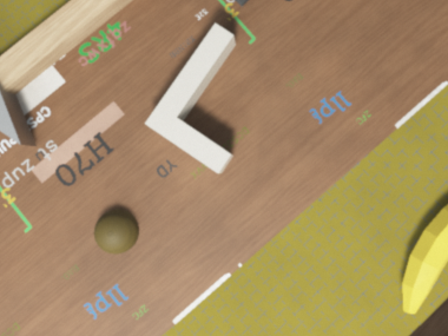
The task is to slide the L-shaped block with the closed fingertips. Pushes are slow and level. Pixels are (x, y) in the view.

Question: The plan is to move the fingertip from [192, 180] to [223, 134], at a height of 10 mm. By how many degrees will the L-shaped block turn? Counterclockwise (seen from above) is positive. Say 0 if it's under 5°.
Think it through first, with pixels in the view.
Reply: In the view, it goes mostly up.
The center of mass is at [194, 104].
The push's line passes right of the center of mass.
Pushing up, right of the center of mass, turns it counterclockwise.
Answer: 21
